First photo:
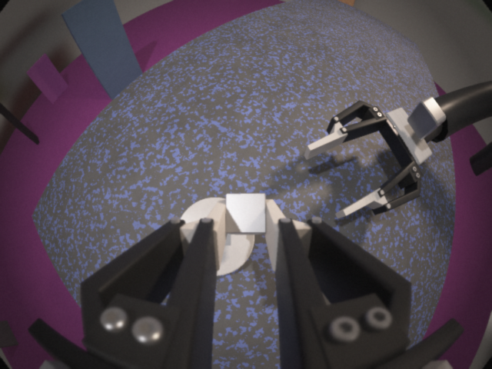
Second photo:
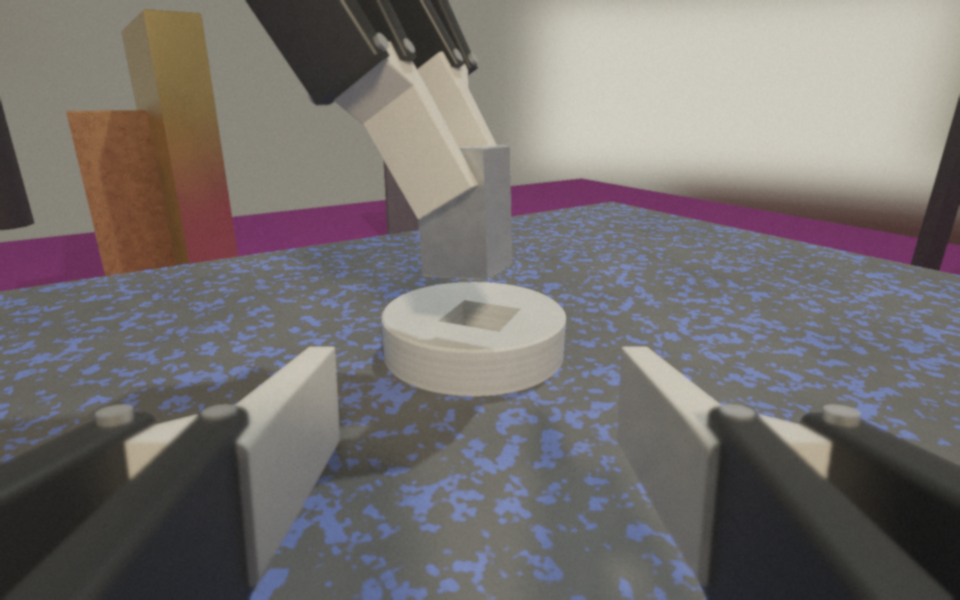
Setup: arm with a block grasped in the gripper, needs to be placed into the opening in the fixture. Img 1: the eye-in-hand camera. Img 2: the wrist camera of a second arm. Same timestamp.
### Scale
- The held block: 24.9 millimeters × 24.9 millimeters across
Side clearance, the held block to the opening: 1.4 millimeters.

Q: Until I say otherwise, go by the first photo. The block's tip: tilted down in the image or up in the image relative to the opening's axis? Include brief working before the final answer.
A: Tip at (247, 219)
30 mm back along its center line: (246, 215)
If it were straight, that would be at (248, 212)
The difference has a component of 2.9 px down in the image
At about 1.43 px/mm, that's 2.9 / 1.43 = 2.0 mm
Its back end leans asin(2.0 / 30) = 4° that way, so its tip points up in the image
So: up
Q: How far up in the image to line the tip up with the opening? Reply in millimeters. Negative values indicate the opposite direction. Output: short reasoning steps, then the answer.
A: Tip at (247, 219), opening at (217, 231)
Gap along the axis ≈ 29.3 mm
Pushed straight in, it lands at (246, 224)
Its miss has a component of 7.1 px up in the image
Scale that way ≈ 1.0 px/mm
Offset = 7.1 / 1.0 = 7.1 mm
So: -7.1
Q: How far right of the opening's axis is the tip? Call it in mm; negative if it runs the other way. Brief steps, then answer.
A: Tip at (247, 219), opening at (217, 231)
Gap along the axis ≈ 29.3 mm
Pushed straight in, it lands at (246, 224)
Its miss has a component of 29.1 px right
Scale that way ≈ 1.01 px/mm
Offset = 29.1 / 1.01 = 28.8 mm
So: +28.8
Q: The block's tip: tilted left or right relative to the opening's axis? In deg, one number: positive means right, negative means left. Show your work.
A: Tip at (247, 219)
30 mm back along its center line: (246, 215)
If it were straight, that would be at (248, 212)
The difference has a component of 2.3 px left
At about 1.47 px/mm, that's 2.3 / 1.47 = 1.6 mm
Its back end leans asin(1.6 / 30) = 3° that way, so its tip points right
So: +3
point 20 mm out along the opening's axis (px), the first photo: (214, 229)
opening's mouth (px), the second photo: (480, 314)
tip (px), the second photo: (468, 270)
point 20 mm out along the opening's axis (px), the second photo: (480, 270)
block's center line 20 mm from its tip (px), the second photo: (466, 215)
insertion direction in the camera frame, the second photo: [0.00, 0.94, 0.35]
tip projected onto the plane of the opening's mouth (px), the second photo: (468, 343)
